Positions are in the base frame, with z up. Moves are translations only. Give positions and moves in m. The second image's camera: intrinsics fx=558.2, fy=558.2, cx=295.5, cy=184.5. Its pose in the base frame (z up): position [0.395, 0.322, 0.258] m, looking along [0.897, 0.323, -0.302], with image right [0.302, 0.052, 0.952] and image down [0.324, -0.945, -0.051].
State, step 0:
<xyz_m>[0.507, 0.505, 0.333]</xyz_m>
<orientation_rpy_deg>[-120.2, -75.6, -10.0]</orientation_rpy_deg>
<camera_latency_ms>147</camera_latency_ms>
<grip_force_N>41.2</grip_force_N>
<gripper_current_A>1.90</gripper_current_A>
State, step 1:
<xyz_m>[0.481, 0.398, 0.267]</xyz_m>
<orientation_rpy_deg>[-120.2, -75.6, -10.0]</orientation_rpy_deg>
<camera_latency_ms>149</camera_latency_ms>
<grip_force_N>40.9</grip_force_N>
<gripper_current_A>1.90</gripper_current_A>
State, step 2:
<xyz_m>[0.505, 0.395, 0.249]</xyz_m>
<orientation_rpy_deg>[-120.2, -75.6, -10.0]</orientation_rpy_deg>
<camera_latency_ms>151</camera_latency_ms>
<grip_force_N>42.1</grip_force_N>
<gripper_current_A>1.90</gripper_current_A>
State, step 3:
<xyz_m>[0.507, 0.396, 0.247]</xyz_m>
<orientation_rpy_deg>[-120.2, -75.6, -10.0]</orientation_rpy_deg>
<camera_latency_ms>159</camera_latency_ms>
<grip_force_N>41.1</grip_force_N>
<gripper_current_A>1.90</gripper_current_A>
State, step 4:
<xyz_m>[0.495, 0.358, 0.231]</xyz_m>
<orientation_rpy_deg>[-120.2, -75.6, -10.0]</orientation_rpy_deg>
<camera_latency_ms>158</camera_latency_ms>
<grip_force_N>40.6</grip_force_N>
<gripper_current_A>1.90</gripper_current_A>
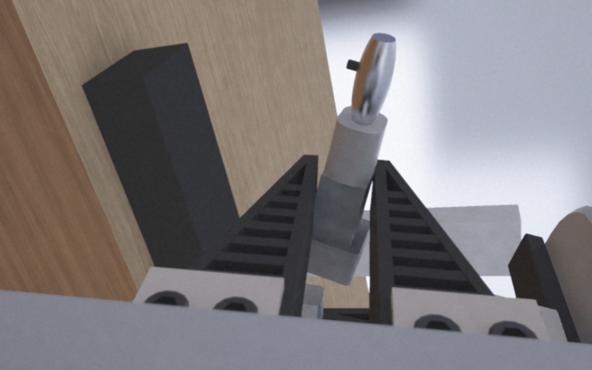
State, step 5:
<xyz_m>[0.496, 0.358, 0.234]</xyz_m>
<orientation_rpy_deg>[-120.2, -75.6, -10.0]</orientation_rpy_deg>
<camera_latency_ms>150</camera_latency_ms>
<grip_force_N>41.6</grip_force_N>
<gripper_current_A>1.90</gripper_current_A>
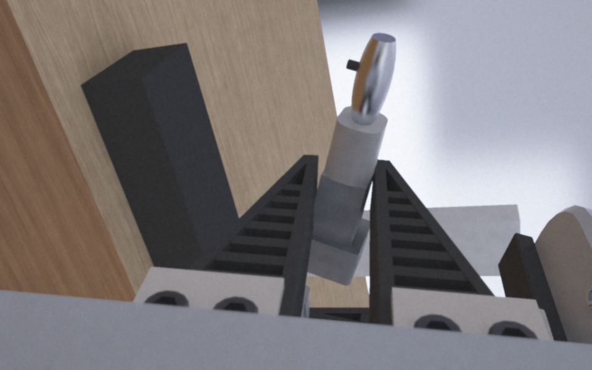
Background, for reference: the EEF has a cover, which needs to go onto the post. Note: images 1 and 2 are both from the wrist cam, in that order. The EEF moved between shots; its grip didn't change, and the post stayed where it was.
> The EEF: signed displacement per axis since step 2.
[-0.009, -0.037, -0.015]
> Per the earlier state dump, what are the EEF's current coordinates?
[0.496, 0.358, 0.234]
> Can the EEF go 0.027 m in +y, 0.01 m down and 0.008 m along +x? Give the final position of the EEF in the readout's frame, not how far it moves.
[0.504, 0.385, 0.224]
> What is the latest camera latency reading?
150 ms
